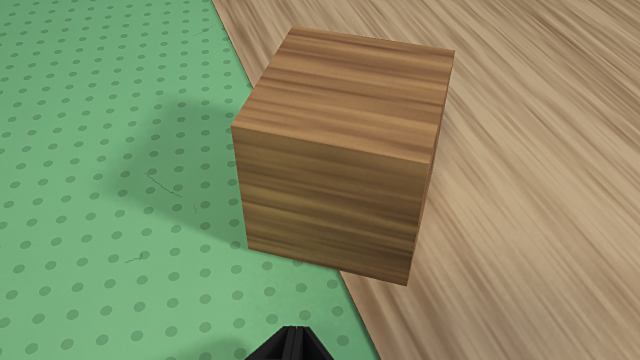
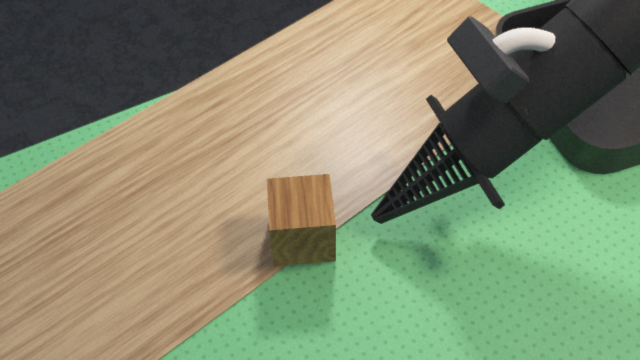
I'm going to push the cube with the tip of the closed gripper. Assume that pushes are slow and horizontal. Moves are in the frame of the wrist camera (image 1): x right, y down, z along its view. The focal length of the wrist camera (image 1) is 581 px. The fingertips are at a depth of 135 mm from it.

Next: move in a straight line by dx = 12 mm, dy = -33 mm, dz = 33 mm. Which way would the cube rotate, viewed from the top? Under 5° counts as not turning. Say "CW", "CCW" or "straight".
straight
